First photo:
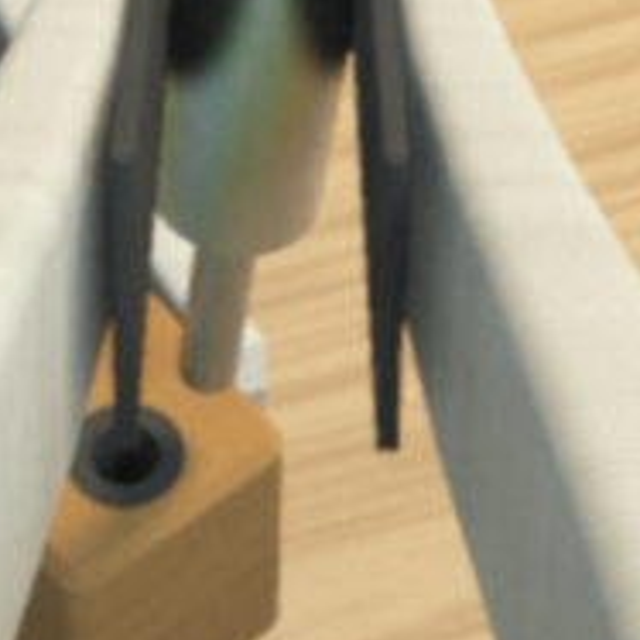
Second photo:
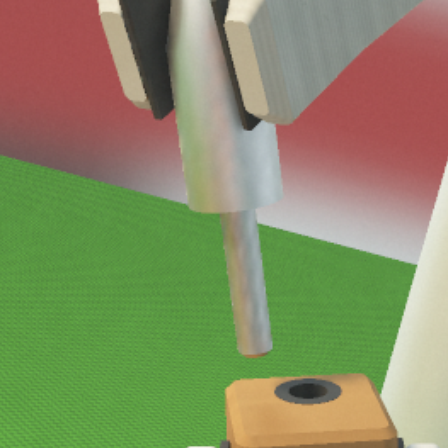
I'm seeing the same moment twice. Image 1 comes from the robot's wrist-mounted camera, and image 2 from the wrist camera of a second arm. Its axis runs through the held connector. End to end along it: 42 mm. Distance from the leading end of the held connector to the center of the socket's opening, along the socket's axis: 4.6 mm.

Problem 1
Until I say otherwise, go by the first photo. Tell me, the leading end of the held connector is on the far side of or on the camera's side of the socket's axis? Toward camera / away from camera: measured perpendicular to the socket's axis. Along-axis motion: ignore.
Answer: far side
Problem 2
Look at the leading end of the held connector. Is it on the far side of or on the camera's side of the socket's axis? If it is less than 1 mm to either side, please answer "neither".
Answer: far side
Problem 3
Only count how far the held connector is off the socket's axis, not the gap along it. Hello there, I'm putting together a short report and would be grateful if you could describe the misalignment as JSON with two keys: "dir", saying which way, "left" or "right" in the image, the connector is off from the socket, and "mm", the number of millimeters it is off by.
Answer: {"dir": "right", "mm": 5.4}
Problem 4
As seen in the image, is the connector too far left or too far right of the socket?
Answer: Too far right
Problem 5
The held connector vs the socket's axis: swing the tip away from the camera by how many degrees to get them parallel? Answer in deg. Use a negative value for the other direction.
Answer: +2
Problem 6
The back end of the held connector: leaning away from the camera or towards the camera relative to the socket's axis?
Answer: away
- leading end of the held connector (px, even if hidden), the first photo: (206, 374)
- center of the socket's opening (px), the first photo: (125, 454)
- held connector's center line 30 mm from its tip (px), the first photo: (257, 47)
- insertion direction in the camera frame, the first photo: [-0.01, 0.77, 0.64]
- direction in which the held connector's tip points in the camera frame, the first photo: [-0.11, 0.78, 0.62]
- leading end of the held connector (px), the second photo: (256, 353)
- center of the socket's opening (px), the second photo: (308, 391)
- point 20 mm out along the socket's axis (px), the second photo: (307, 224)
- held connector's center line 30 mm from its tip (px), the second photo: (222, 92)
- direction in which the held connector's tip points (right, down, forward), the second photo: [0.11, 0.93, 0.34]
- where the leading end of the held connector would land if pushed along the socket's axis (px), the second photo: (256, 390)
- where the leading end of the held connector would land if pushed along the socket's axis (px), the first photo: (207, 416)
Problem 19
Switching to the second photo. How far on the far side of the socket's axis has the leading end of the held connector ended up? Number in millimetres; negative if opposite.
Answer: +0.4
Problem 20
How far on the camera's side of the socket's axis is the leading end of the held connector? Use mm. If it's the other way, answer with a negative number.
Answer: -0.4
